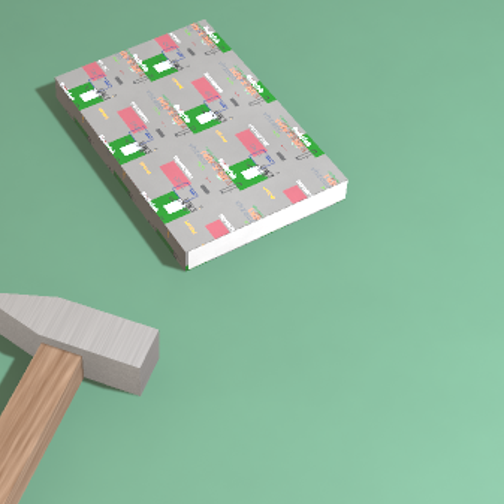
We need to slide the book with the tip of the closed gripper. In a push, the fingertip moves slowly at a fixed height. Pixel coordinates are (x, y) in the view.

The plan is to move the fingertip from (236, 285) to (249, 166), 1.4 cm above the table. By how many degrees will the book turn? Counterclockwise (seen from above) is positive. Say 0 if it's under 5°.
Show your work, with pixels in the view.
In the view, it goes mostly up.
The center of mass is at (195, 136).
The push's line passes right of the center of mass.
Pushing up, right of the center of mass, turns it counterclockwise.
Answer: 14
